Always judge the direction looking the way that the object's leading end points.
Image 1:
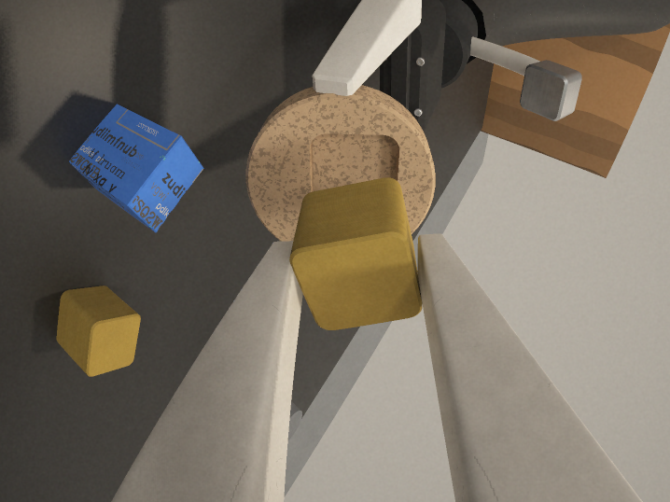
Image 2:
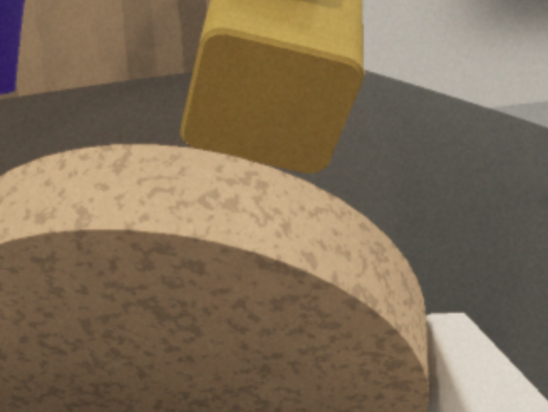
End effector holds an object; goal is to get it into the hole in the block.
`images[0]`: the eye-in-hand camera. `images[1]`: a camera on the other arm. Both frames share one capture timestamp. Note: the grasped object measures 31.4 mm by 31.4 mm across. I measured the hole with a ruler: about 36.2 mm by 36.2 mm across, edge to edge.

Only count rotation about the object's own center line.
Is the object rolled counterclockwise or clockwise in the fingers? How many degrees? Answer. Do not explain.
9.8 degrees counterclockwise

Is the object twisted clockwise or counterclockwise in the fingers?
counterclockwise
